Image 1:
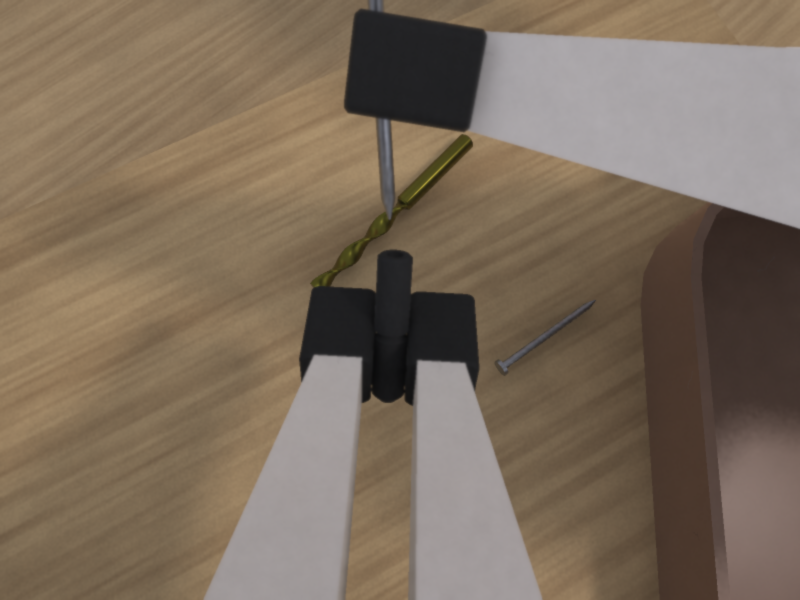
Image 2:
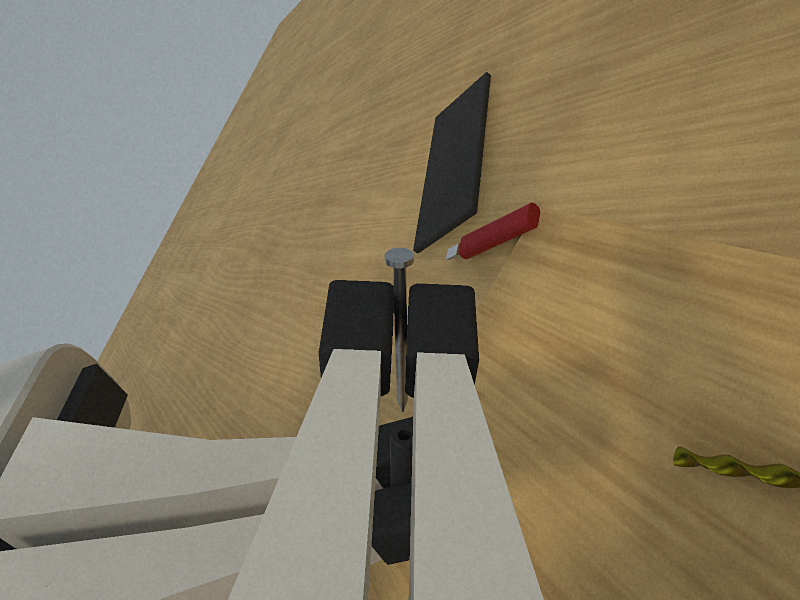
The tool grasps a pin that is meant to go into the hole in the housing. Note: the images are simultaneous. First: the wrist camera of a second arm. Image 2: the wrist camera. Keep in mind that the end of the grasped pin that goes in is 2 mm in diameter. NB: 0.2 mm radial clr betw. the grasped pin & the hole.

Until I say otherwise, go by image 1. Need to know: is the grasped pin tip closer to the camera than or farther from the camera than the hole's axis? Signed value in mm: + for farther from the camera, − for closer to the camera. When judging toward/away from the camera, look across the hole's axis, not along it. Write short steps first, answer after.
Image 1: leading end at (389, 219), hole at (395, 254)
Image 2: leading end at (402, 411), hole at (404, 435)
Let g be the gap along the axis, d the offset away from image 1's camera, and s the offset to the right in image 1
s ≈ -1.1 mm
In image 1 it looks 4.8 mm out along the axis: 0.94 g + 0.33 d = 4.8
In image 2 it looks -0.4 mm across the axis (right is positive): 1.0 d + 0.04 s = -0.4
Solving: g = 5.2 mm, d = -0.4 mm
Final answer: -0.4

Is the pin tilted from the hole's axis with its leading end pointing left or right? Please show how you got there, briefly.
Leading end at (389, 219)
20 mm back along its center line: (379, 67)
If it were straight, that would be at (397, 67)
The difference has a component of 17.0 px left
At about 7.89 px/mm, that's 17.0 / 7.89 = 2.2 mm
Its tail end leans asin(2.2 / 20) = 6° that way, so its leading end points right
Final answer: Right

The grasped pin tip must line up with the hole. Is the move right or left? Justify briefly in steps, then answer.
Leading end at (389, 219), hole at (395, 254)
Gap along the axis ≈ 5.2 mm
Pushed straight in, it lands at (387, 254)
Its miss has a component of 7.5 px left
Scale that way ≈ 7.02 px/mm
Offset = 7.5 / 7.02 = 1.1 mm
Final answer: Right
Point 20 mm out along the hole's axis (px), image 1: (403, 110)
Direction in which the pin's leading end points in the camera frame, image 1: [0.05, 0.91, 0.41]
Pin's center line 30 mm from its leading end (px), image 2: (399, 266)
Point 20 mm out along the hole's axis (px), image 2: (405, 356)
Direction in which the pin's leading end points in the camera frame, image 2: [0.02, 0.83, 0.56]
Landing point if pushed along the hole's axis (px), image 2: (402, 430)
